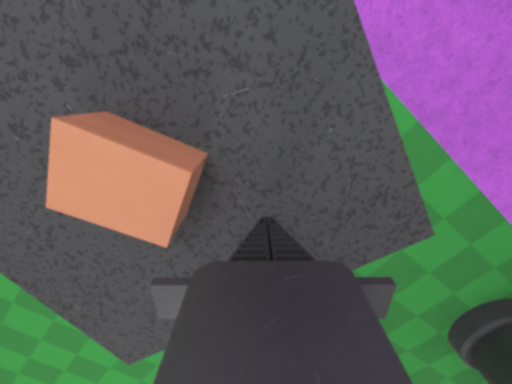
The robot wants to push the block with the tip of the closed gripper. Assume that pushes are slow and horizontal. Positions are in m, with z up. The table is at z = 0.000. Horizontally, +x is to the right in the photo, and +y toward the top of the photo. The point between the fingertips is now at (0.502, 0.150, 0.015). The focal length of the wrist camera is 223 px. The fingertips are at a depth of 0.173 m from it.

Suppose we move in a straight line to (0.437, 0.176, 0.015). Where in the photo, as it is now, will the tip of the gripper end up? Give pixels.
(178, 193)

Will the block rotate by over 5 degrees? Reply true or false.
false
